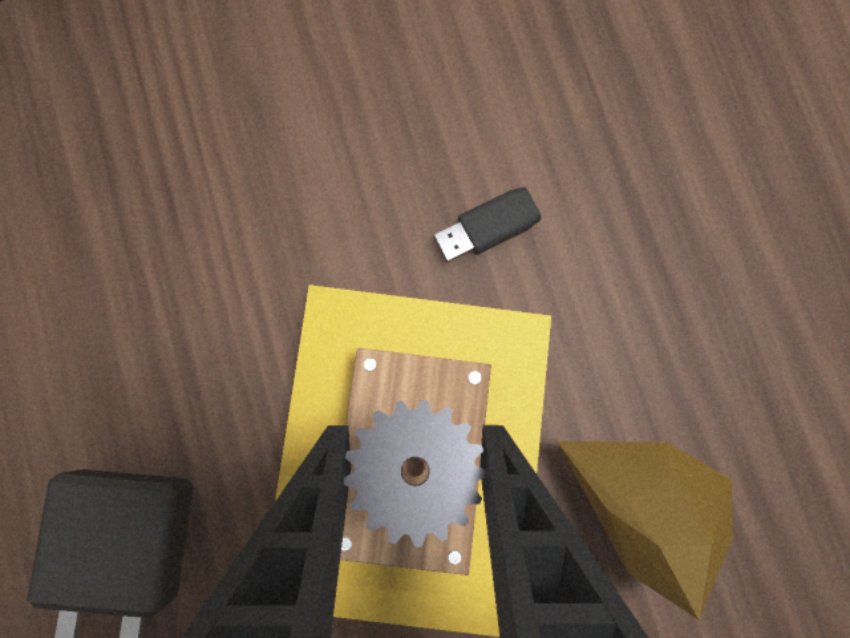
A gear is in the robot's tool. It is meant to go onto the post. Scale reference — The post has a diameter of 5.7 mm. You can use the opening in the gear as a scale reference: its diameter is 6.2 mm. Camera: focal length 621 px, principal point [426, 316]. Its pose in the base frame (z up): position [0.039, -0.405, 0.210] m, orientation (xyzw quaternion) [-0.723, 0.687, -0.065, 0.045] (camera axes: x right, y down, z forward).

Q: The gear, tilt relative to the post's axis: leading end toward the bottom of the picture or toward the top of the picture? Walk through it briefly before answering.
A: Leading end at [415, 470]
10 mm back along its center line: [415, 471]
If it were straight, that would be at [415, 474]
The difference has a component of 3.8 px toward the top of the picture
At about 4.77 px/mm, that's 3.8 / 4.77 = 0.8 mm
Its back end leans asin(0.8 / 10) = 5° that way, so its leading end points toward the bottom of the picture
Answer: Down
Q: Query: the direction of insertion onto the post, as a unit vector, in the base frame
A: [0.00, 0.00, -1.00]
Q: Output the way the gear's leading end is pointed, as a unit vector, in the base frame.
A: [-0.08, -0.02, -1.00]
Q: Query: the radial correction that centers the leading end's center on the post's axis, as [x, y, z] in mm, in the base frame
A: [0.2, 0.0, 0.0]
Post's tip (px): [414, 465]
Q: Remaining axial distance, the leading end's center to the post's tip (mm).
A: Hard to tell from nearly end-on: probably 5 to 22 mm. A look from the side would help.
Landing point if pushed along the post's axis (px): [414, 466]
